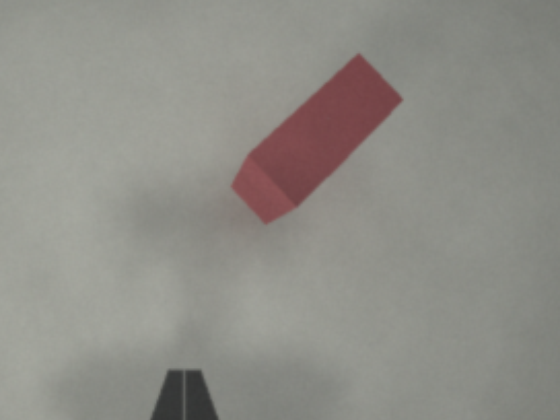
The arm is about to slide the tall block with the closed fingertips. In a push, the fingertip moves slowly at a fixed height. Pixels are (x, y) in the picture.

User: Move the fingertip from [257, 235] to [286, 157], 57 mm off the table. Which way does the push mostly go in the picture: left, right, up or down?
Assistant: up

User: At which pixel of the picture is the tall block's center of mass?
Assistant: [308, 147]

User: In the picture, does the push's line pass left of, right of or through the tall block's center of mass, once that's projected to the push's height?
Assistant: Left of it

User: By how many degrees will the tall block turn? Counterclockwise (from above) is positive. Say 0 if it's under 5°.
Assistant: -10
